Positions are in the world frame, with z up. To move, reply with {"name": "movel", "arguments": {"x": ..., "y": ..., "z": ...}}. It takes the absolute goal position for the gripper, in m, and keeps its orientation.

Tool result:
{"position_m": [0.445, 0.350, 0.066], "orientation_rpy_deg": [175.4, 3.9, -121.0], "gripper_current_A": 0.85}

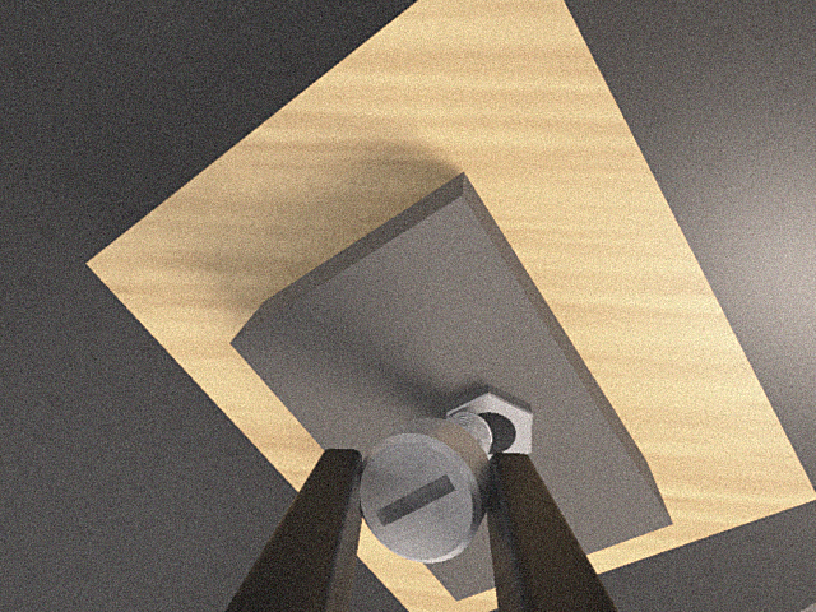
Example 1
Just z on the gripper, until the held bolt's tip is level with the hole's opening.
{"name": "movel", "arguments": {"x": 0.445, "y": 0.350, "z": 0.064}}
